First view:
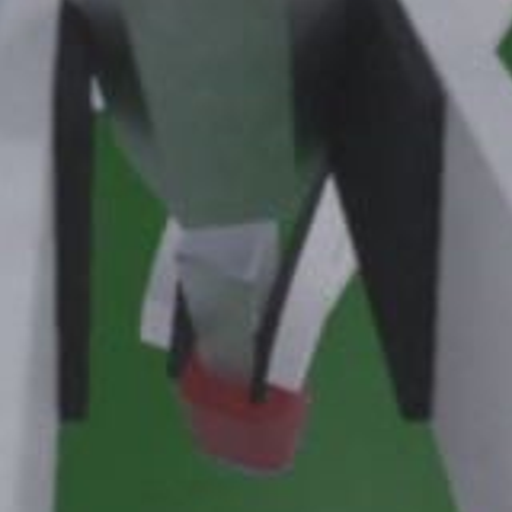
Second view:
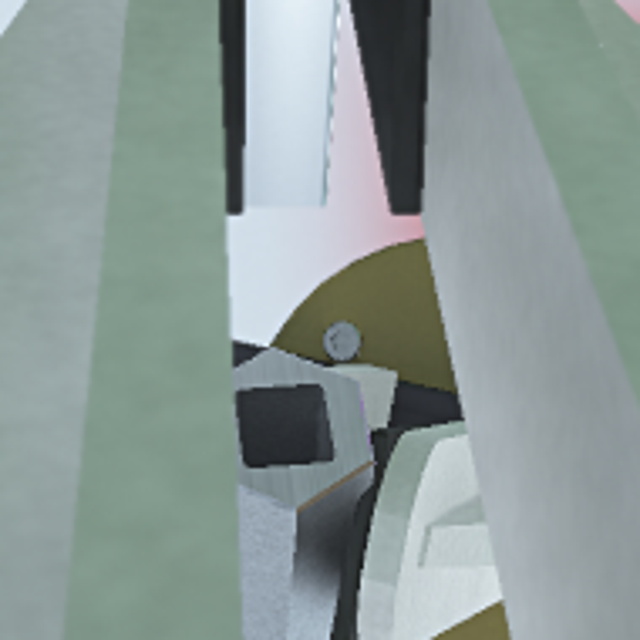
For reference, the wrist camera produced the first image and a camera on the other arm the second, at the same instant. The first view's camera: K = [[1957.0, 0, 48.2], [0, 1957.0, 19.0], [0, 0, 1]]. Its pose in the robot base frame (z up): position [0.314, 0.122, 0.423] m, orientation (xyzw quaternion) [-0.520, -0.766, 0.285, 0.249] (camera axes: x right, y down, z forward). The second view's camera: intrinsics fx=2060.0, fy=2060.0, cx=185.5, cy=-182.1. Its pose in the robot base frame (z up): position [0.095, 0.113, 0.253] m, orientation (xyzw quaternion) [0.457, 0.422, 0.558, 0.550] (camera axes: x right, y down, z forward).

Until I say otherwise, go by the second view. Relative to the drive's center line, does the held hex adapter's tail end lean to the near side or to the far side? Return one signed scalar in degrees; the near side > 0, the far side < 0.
0

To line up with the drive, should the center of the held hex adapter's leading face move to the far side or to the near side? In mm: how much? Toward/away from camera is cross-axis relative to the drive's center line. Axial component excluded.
Near side, 1 mm

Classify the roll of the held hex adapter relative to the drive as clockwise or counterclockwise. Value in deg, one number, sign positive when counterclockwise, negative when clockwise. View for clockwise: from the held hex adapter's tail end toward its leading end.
-6

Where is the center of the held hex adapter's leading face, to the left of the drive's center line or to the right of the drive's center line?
Right

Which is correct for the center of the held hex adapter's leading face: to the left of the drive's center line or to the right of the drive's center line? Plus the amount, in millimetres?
Right, 1 mm
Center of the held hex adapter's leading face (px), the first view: (228, 131)
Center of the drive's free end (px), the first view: (224, 229)
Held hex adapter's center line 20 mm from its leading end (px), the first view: (211, 20)
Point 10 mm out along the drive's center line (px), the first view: (219, 195)
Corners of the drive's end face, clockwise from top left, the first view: (201, 186), (269, 207), (247, 274), (179, 252)
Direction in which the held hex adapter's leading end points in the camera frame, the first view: [0.13, 0.35, 0.93]
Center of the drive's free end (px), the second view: (275, 173)
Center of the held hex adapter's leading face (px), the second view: (283, 425)
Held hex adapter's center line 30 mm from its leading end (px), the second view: (268, 637)
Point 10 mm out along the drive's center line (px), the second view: (271, 272)
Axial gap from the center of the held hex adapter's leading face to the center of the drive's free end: 28 mm
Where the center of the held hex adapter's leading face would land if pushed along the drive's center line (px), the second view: (297, 168)
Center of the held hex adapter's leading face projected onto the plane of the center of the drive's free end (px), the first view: (240, 240)
